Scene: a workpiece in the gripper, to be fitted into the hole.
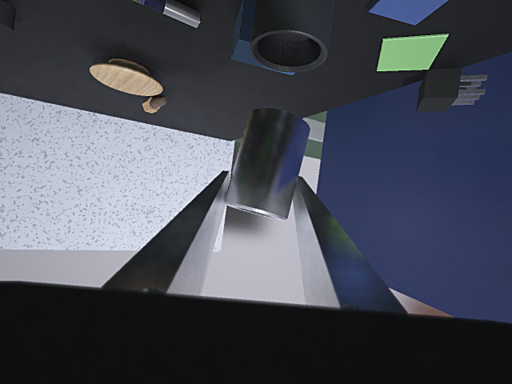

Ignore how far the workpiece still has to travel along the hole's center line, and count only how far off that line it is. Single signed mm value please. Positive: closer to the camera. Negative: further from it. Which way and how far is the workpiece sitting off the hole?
5.1
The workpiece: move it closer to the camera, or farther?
Farther
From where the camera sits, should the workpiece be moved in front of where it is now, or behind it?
behind
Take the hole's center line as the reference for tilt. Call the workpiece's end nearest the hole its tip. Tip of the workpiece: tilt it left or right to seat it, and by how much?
Left by 8°
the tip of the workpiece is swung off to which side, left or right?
right
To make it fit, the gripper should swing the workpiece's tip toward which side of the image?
Left
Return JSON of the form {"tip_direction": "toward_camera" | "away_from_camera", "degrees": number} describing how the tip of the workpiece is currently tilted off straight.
{"tip_direction": "away_from_camera", "degrees": 8}
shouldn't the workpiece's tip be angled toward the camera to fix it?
yes
